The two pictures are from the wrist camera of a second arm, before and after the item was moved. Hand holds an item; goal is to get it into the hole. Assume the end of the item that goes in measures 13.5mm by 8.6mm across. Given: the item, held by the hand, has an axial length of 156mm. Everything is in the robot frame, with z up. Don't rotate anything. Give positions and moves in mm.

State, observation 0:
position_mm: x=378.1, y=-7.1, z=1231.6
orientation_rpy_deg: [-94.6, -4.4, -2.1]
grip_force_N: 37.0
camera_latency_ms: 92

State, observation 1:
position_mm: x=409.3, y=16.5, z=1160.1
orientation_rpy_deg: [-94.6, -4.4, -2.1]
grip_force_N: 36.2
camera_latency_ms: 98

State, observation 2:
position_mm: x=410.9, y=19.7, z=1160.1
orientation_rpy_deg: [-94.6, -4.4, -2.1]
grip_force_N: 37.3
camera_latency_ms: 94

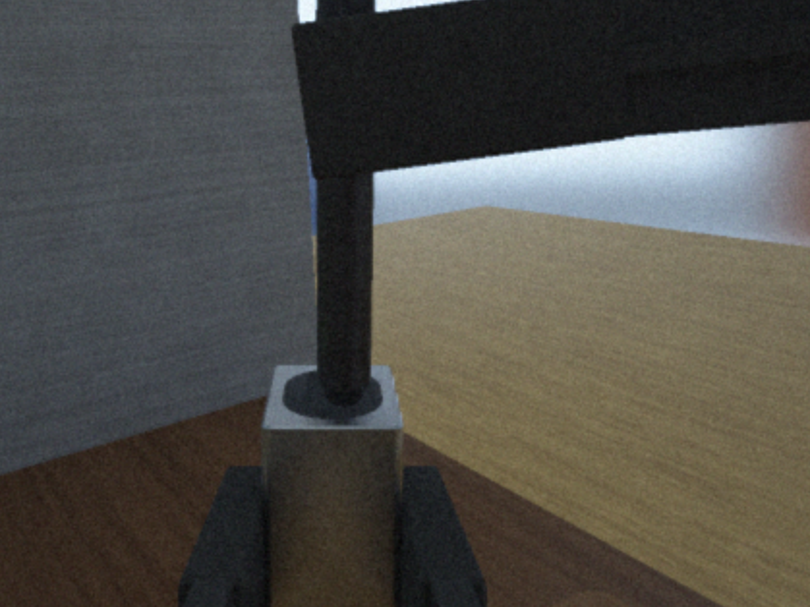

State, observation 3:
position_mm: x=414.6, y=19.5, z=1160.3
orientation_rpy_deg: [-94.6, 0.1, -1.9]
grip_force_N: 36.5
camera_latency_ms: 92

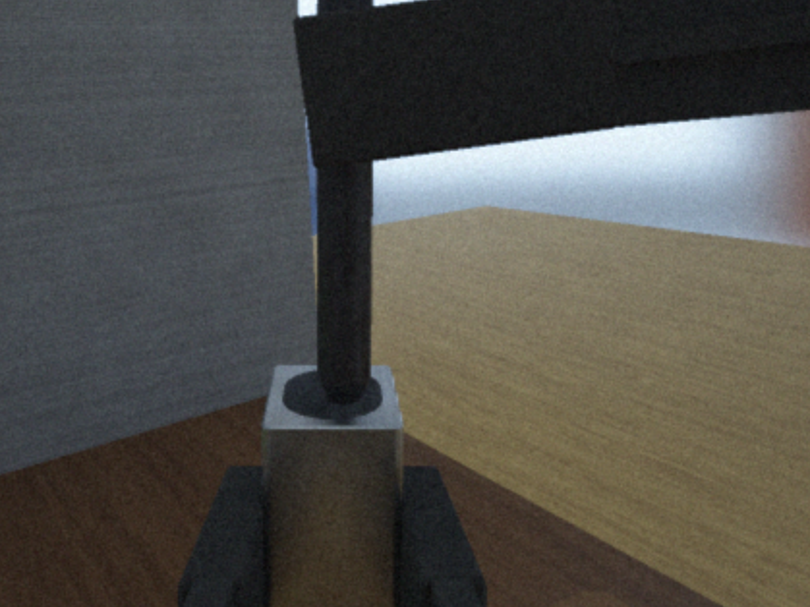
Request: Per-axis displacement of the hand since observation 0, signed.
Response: x=36.5, y=26.6, z=-71.3
